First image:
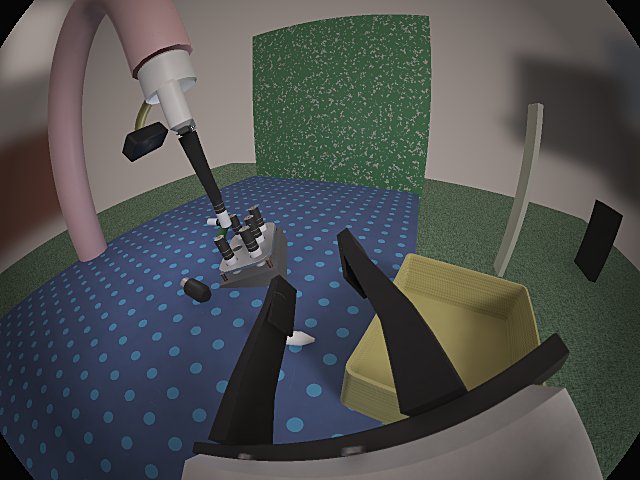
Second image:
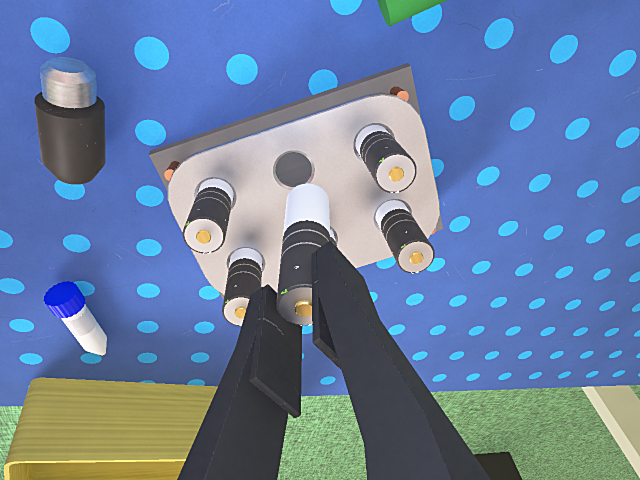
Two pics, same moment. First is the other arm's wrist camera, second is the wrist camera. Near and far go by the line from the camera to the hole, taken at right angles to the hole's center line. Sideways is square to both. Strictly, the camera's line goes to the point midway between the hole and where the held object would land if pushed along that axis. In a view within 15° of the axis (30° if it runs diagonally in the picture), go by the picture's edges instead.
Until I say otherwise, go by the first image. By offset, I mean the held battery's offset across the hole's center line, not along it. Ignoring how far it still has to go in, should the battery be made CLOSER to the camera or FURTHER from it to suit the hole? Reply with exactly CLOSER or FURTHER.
CLOSER

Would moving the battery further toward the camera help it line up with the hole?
Yes

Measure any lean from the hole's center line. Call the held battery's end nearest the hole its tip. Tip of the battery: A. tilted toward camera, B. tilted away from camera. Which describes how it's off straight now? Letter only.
B

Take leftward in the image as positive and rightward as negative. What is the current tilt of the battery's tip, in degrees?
3°

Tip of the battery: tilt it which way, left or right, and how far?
3° to the right

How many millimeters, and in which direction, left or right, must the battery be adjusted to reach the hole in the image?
1.5 mm, left

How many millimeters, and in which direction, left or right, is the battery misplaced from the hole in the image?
1.5 mm, right

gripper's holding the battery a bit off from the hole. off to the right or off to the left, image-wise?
to the right
